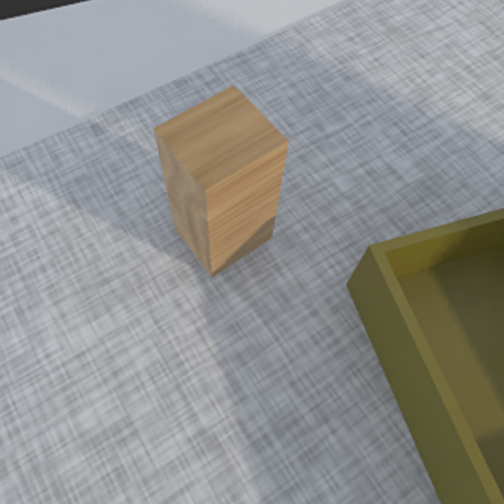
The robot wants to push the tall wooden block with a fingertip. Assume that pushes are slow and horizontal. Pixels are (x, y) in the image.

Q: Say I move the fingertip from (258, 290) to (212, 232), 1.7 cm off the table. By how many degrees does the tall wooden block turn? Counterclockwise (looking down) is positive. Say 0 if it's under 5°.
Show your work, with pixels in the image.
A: In the image, it goes mostly up.
The center of mass is at (222, 191). Projected to the push's height, it's at (222, 214).
The push's line passes left of the center of mass.
Pushing up, left of the center of mass, turns it clockwise.
Answer: -32
